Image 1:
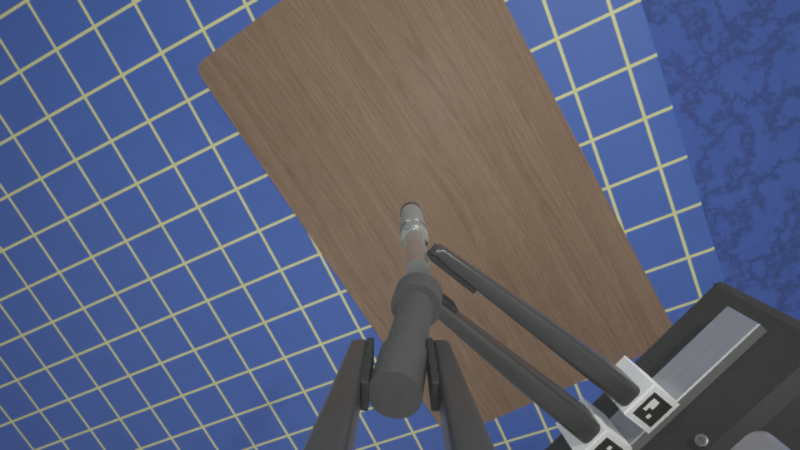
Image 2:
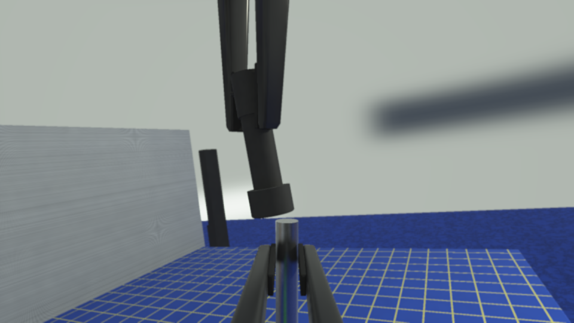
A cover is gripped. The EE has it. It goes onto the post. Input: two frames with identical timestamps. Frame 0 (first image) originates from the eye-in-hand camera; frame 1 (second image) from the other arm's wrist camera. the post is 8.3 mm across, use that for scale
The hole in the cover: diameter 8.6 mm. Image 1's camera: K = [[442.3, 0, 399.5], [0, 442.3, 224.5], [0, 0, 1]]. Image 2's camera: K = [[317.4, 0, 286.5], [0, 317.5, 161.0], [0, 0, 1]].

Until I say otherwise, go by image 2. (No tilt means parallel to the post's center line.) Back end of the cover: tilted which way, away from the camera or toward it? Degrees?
Away from the camera, 2.2°
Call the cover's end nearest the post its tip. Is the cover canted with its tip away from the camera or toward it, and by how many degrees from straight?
Tip toward the camera, 2.2°
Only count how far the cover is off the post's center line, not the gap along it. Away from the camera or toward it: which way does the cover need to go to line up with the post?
away
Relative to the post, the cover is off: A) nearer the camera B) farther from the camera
A
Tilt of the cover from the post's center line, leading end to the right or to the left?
Right
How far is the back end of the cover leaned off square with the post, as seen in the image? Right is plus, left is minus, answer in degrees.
-10.5°
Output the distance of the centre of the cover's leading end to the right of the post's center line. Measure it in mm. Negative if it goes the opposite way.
-5.0
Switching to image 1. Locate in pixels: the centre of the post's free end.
(418, 271)
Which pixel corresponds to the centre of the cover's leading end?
(418, 293)
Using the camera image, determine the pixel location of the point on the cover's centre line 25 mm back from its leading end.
(409, 334)
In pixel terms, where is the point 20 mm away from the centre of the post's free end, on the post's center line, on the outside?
(421, 291)
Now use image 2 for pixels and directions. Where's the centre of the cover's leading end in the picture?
(273, 213)
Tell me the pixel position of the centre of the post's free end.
(287, 220)
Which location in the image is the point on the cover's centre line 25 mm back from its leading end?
(260, 143)
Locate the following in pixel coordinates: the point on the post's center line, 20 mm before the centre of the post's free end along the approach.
(287, 166)
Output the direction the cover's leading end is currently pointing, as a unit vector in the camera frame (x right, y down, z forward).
[0.18, 0.98, -0.01]
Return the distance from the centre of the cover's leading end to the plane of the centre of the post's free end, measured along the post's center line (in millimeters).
3.5
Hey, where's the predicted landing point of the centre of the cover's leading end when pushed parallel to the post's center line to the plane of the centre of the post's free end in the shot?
(273, 223)
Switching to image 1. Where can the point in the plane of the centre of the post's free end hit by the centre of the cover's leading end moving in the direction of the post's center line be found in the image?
(418, 289)
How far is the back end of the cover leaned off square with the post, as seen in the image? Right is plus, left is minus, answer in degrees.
-9.0°
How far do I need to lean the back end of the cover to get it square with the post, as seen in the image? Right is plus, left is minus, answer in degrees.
9.0°
